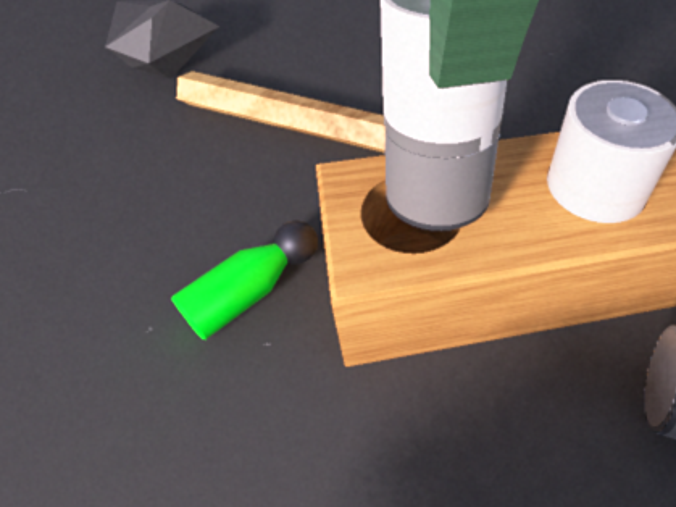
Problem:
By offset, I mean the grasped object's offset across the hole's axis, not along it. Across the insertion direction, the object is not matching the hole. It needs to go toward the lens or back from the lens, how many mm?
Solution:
Toward the lens, 2.4 mm.

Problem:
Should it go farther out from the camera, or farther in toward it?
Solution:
Farther in toward the camera, 2.4 mm.

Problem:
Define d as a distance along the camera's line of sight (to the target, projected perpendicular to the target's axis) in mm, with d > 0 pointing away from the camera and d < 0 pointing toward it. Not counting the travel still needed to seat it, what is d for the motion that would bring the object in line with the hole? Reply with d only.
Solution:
-2.4

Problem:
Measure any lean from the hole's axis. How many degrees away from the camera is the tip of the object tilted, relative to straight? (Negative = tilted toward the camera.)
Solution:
-8.7°

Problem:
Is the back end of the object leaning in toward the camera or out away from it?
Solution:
away

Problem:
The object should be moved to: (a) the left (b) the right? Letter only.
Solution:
a

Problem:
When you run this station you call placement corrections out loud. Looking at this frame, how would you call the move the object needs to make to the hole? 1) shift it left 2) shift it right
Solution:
1
